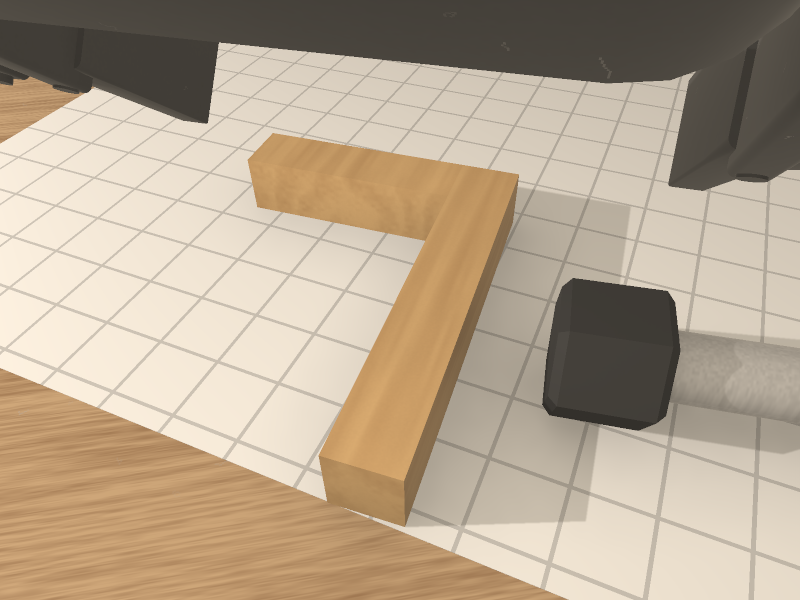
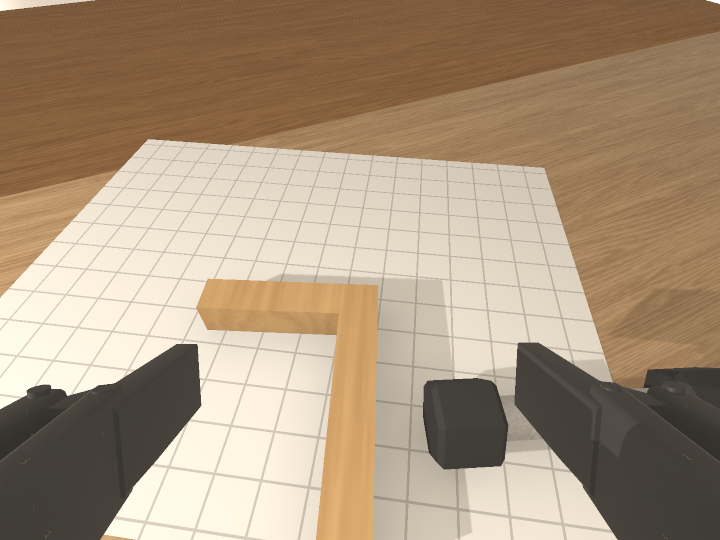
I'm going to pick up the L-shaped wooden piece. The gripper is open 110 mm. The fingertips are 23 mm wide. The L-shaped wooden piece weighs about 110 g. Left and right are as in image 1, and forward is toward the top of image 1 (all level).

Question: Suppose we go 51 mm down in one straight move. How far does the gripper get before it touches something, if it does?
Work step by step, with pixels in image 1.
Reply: Path of the gripper's tip: (428, 103) to (425, 269)
Height above the table: 115 mm to 64 mm
Nothing is in the way.
Answer: All the way
